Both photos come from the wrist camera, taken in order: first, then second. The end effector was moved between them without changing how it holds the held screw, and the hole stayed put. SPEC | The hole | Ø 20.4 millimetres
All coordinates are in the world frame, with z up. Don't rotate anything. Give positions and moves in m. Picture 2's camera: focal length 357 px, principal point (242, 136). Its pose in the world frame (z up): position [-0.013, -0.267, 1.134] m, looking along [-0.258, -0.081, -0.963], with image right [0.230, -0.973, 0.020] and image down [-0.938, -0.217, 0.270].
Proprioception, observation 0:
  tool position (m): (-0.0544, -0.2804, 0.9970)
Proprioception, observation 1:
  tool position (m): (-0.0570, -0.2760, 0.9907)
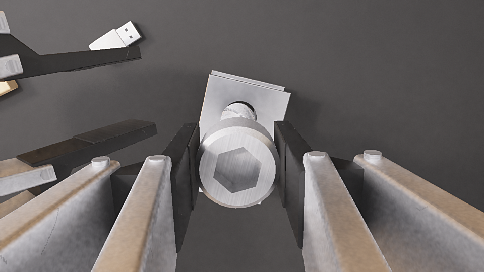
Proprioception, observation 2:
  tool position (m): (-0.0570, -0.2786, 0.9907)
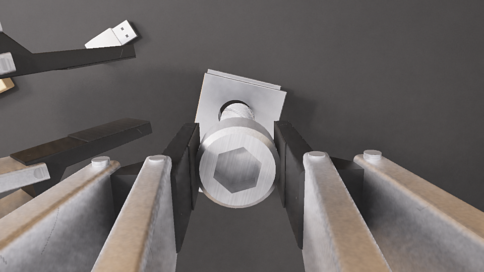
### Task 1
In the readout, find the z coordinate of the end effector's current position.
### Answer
0.9907 m
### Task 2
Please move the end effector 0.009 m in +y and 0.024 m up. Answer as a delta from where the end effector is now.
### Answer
(0.0000, 0.0090, 0.0240)
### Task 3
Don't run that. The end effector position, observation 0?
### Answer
(-0.0544, -0.2804, 0.9970)
